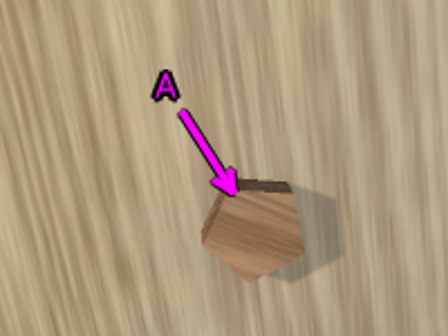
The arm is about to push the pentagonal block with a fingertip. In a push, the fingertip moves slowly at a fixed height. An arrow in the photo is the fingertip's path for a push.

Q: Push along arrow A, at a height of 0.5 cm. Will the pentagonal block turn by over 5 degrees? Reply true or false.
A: false
